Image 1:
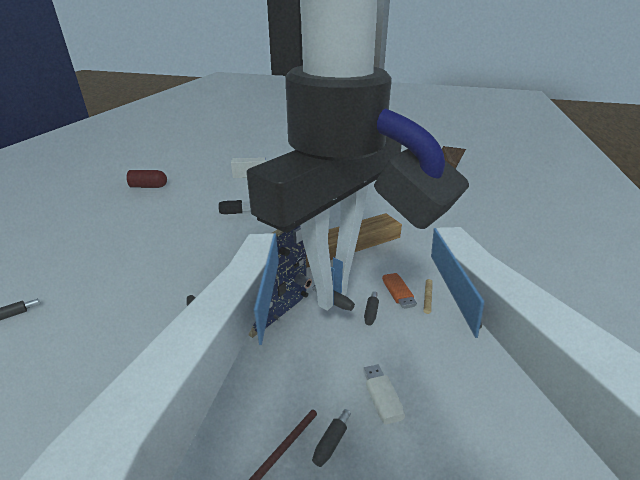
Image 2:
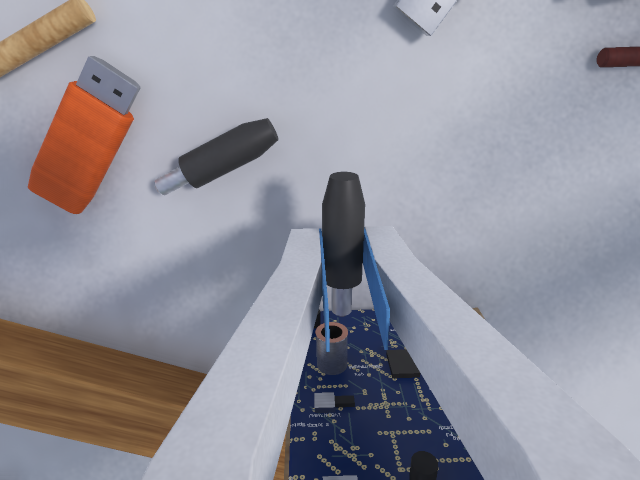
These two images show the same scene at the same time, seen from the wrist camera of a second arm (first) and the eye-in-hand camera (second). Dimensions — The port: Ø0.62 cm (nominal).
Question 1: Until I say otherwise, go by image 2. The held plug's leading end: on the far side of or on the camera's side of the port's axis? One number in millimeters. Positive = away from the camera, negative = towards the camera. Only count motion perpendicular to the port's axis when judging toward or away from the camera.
-1.8
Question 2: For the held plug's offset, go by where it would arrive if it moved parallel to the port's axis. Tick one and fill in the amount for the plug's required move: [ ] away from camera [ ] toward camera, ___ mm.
Away from camera, 1.8 mm
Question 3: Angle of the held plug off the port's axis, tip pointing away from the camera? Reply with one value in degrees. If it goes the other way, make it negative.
1
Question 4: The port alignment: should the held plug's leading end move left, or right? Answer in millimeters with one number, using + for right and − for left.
-2.8
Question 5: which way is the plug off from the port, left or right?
right
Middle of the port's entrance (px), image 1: [308, 283]
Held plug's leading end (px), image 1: [313, 287]
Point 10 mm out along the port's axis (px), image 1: [317, 288]
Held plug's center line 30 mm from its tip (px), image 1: [342, 302]
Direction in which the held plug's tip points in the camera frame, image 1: [-0.78, -0.33, 0.53]
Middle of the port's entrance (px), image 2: [331, 332]
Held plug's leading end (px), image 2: [341, 312]
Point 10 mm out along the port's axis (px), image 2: [331, 303]
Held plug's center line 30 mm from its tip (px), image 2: [343, 212]
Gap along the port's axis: 8.2 mm
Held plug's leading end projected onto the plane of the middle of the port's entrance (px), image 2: [341, 336]
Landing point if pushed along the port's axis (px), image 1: [306, 283]
